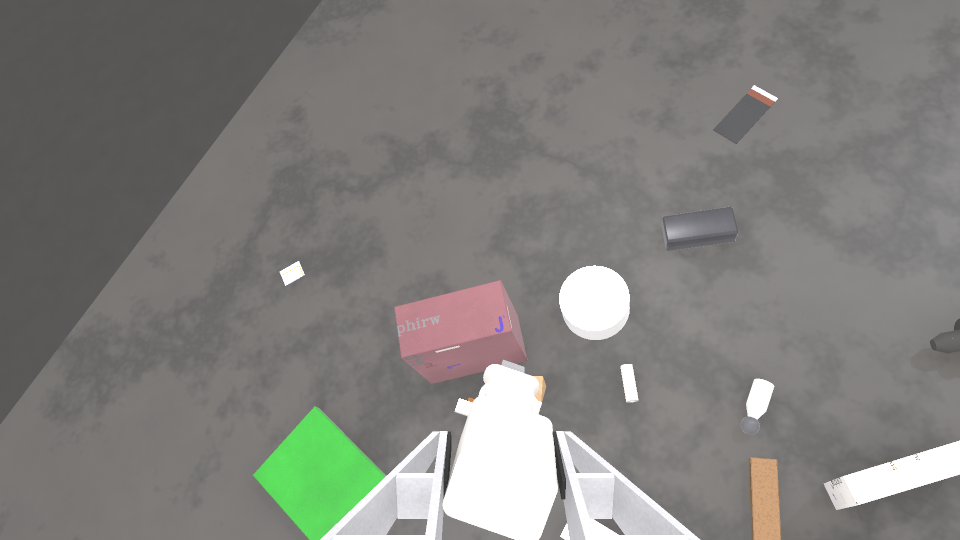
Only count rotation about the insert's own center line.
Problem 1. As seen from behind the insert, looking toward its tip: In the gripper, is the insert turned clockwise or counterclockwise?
Clockwise
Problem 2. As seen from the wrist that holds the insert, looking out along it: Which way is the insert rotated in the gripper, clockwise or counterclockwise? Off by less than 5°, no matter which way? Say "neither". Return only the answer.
Clockwise
